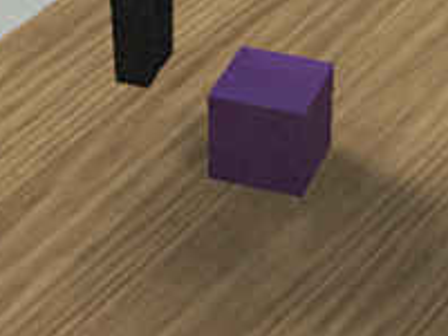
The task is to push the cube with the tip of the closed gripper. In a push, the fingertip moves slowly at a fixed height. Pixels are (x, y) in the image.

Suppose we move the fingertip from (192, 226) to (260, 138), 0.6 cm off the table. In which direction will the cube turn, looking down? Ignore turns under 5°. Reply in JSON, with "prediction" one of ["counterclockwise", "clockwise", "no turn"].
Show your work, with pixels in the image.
In the image, it goes mostly up.
The center of mass is at (271, 120). Projected to the push's height, it's at (270, 146).
The push's line passes left of the center of mass.
Pushing up, left of the center of mass, turns it clockwise.
Answer: {"prediction": "clockwise"}
